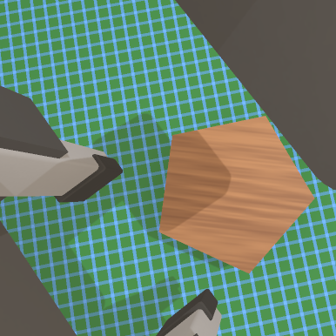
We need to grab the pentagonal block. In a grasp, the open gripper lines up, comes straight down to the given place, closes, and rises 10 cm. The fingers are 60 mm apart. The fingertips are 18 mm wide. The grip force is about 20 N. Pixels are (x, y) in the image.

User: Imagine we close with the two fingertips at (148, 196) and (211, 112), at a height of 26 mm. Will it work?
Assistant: No
